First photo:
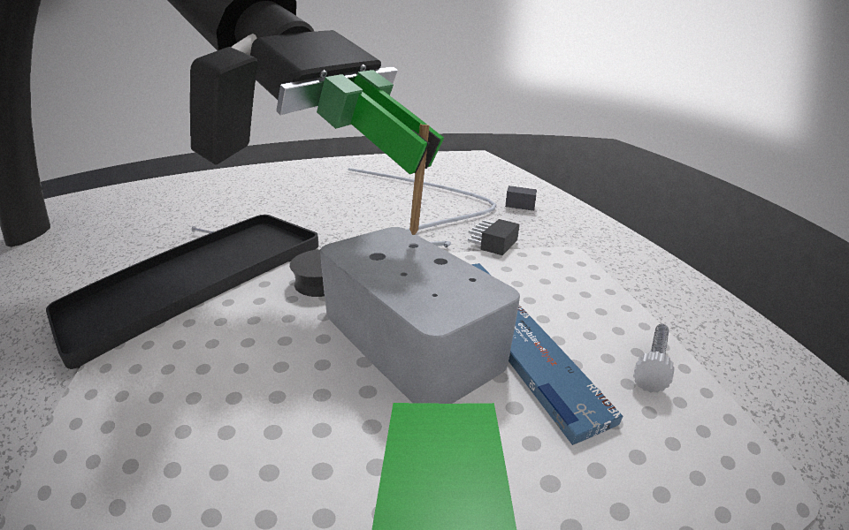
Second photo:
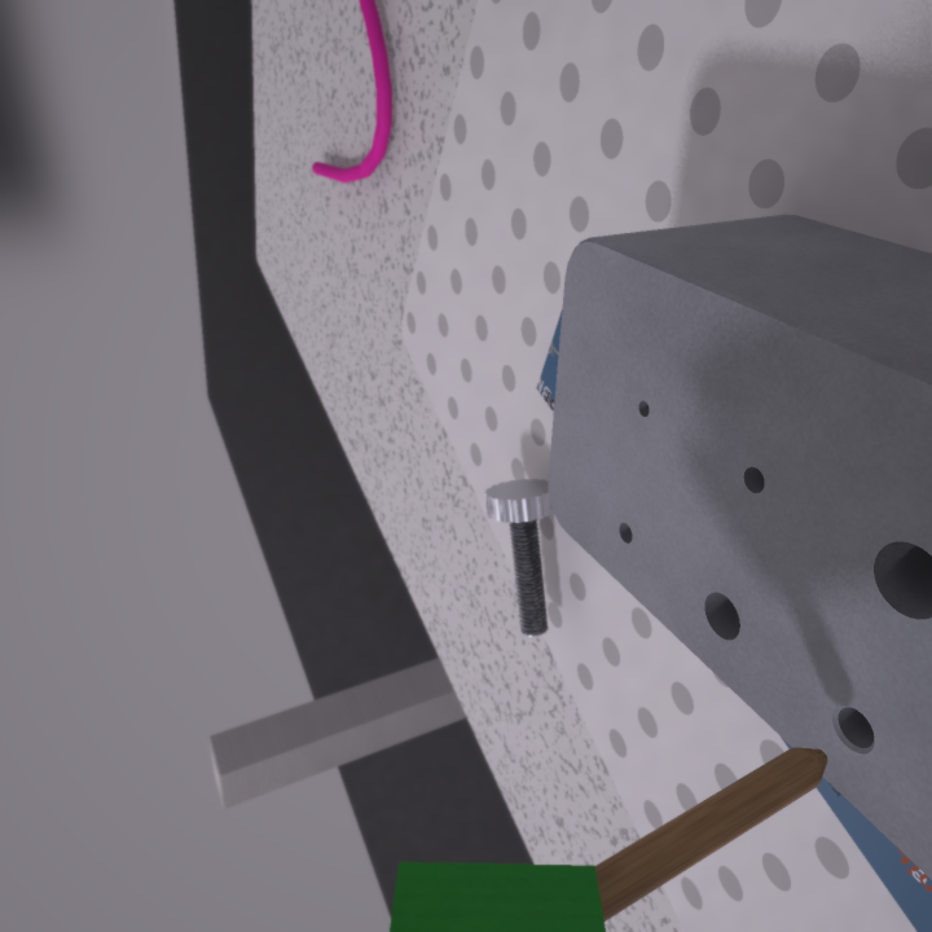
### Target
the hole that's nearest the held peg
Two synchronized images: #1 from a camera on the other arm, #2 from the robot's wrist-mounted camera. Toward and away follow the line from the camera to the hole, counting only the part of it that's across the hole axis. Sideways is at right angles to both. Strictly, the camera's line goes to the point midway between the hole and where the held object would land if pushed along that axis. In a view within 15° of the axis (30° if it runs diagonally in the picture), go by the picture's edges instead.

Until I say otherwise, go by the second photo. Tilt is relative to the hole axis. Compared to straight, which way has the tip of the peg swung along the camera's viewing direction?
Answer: Toward the camera

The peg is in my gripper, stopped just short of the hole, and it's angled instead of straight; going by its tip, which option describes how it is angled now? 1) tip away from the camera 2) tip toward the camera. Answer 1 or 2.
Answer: 2

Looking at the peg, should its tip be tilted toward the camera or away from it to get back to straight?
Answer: away

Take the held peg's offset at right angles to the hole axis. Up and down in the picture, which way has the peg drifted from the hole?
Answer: Down

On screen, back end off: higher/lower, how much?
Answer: Lower, 4°
